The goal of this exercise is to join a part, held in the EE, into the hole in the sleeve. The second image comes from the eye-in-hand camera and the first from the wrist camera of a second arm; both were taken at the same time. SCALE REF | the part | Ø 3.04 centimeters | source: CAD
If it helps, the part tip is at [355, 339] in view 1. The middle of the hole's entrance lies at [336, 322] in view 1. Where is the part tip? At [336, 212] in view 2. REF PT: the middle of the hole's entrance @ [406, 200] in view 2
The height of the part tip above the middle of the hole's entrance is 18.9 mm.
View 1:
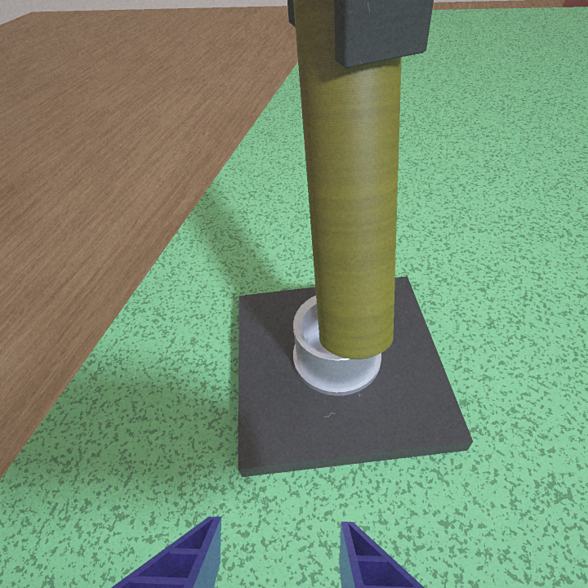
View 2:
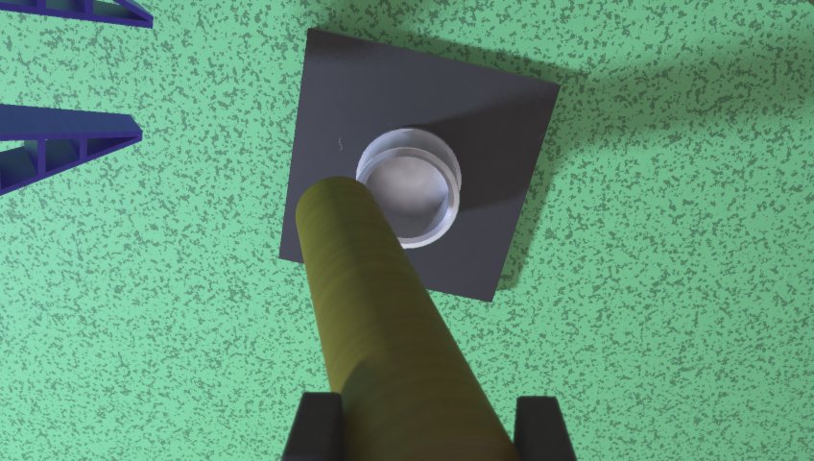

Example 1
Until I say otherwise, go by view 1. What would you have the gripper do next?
Swing the part's back end 3.2° right and 18.2° toward the camera, pivoting on its tip. Shift the part 8.7 mm left and 23.6 mm away from the camera. Then slide it straight in.
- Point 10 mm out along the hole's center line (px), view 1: [336, 309]
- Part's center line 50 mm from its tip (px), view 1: [353, 225]
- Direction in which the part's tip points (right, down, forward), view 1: [0.09, 0.87, 0.48]
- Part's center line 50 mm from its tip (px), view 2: [362, 282]
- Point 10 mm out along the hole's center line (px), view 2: [404, 208]
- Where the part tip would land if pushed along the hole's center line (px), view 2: [344, 196]
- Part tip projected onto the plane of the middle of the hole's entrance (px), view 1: [354, 364]
